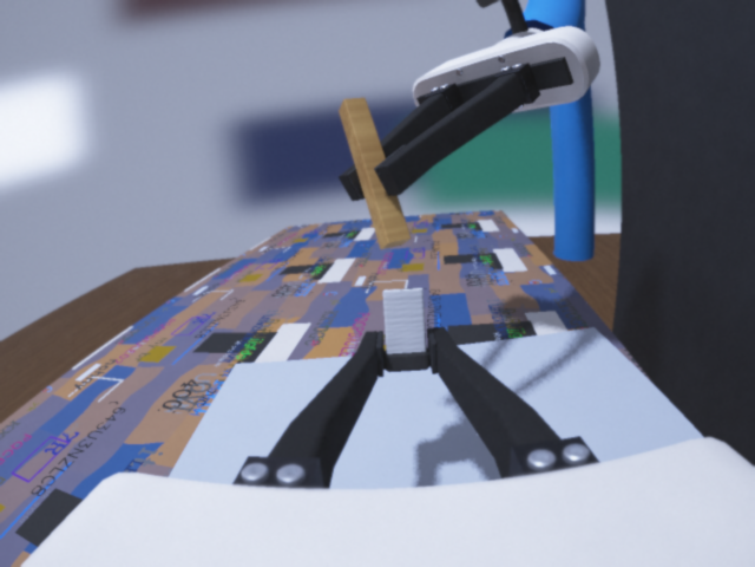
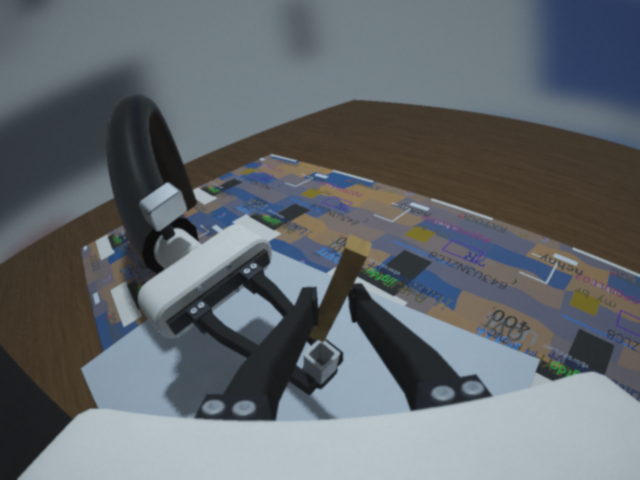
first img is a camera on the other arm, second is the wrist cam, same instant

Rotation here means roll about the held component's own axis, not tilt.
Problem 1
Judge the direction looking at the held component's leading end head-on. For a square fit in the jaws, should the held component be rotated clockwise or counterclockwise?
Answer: clockwise
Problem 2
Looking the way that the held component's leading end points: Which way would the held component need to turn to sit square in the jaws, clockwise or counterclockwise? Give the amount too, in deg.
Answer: counterclockwise, 20°
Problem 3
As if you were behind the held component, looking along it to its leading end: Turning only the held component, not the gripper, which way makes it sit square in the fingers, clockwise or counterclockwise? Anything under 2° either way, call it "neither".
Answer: counterclockwise
